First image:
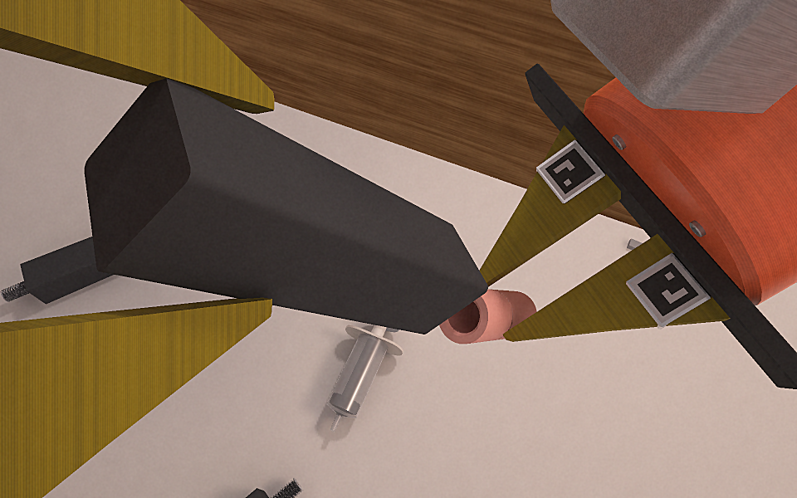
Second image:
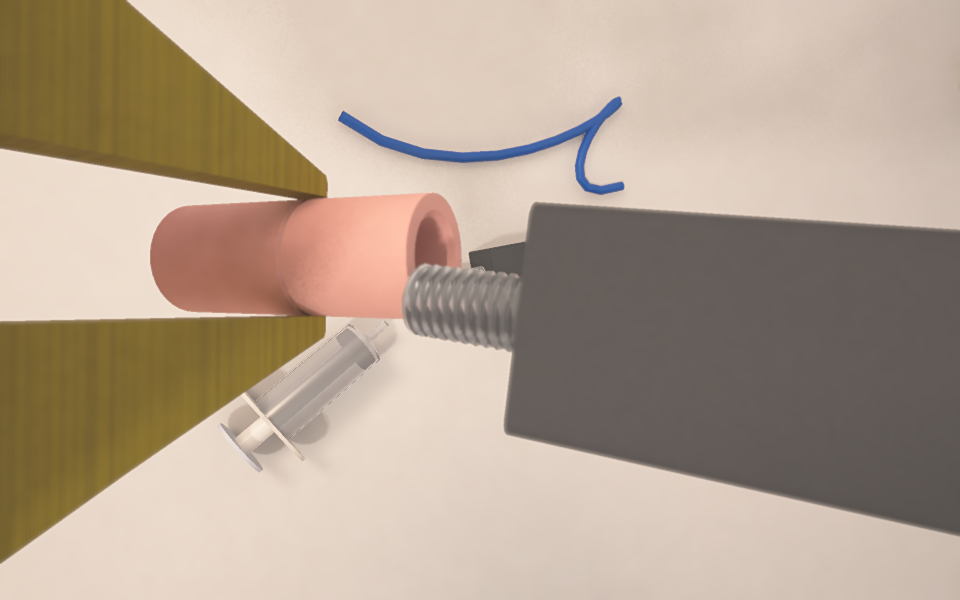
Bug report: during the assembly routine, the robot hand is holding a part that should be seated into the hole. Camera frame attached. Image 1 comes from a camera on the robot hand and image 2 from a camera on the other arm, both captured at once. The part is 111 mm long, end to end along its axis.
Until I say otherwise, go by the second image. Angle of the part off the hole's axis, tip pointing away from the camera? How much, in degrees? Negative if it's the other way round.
+4

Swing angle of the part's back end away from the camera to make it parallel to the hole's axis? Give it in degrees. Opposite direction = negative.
+4

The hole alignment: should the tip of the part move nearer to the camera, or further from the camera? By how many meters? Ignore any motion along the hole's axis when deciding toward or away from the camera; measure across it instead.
Further, 0.0065 m

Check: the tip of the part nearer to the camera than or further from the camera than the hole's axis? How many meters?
Nearer, 0.0065 m

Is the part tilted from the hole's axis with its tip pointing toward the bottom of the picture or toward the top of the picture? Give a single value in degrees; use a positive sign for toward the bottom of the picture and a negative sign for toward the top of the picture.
-6

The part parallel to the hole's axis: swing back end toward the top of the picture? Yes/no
Yes

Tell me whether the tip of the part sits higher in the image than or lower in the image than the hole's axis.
Lower
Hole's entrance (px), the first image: (462, 315)
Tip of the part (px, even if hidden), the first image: (465, 288)
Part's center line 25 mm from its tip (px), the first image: (426, 274)
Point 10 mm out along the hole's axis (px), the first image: (447, 315)
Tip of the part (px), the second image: (420, 299)
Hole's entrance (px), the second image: (436, 256)
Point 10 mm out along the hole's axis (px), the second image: (501, 256)
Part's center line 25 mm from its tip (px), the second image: (600, 325)
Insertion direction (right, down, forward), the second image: [-0.93, -0.02, 0.37]
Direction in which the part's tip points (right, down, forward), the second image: [-0.89, -0.12, 0.44]
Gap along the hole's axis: 0.0007 m
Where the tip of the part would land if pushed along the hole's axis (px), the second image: (415, 299)
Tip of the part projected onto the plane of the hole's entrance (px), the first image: (466, 288)
